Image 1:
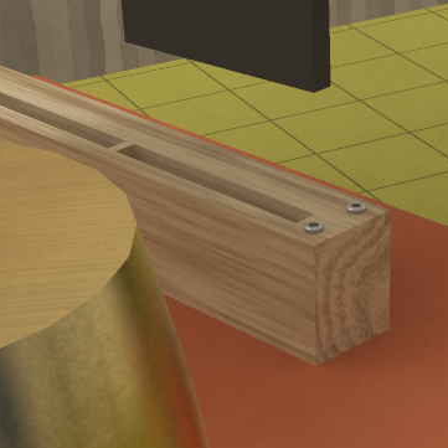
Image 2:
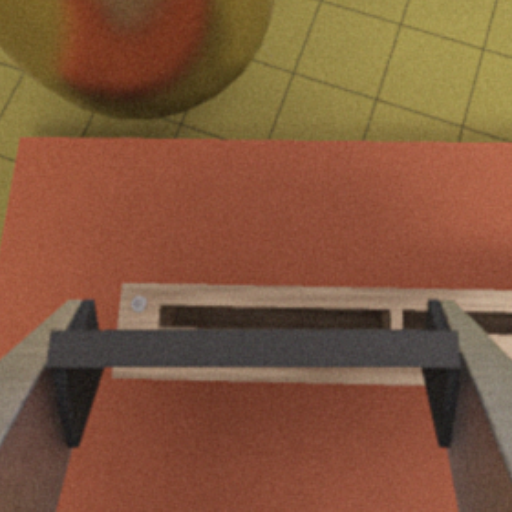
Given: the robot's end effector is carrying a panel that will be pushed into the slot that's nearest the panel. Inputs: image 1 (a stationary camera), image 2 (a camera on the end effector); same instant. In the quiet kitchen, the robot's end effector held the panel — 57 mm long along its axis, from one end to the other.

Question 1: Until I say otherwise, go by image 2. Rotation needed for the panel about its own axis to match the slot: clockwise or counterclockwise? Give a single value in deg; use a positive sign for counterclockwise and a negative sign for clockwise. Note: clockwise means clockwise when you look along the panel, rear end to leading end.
-1
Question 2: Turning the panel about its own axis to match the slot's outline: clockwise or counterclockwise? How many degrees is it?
clockwise, 1 degree
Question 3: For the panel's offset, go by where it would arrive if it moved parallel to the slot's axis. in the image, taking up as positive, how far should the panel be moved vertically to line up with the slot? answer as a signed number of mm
+5.6 mm
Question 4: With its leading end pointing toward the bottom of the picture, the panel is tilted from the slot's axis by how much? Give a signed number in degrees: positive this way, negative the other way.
-1
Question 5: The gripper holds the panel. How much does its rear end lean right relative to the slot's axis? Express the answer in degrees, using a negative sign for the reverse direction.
1
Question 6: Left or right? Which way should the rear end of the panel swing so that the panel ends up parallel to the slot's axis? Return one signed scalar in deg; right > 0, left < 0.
-1
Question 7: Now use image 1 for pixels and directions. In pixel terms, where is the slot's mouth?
(210, 181)
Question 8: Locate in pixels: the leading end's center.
(222, 63)
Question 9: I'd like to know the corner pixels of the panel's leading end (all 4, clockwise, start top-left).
(124, 42), (141, 36), (330, 86), (313, 93)
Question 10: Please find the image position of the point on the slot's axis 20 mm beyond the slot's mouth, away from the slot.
(205, 100)
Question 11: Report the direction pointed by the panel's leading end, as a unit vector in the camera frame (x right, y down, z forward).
[0.08, 0.84, 0.53]
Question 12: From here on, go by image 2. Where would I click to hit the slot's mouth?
(274, 318)
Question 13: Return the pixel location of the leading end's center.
(267, 341)
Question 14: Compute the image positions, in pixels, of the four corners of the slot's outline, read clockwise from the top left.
(159, 304), (390, 309), (391, 332), (157, 327)
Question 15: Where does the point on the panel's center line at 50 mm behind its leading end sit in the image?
(256, 347)
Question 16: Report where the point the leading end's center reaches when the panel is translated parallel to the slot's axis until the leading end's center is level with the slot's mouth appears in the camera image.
(273, 340)
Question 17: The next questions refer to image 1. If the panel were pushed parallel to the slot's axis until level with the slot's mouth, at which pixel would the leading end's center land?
(227, 174)
